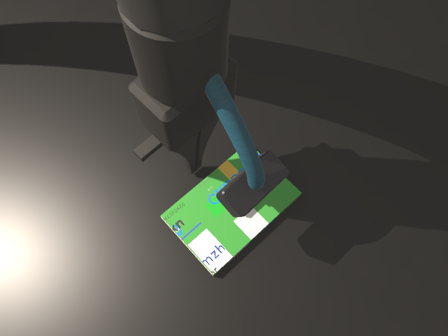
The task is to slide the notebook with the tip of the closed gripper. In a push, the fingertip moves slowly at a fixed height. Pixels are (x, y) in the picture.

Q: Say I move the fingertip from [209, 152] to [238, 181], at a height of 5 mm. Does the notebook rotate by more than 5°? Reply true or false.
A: true
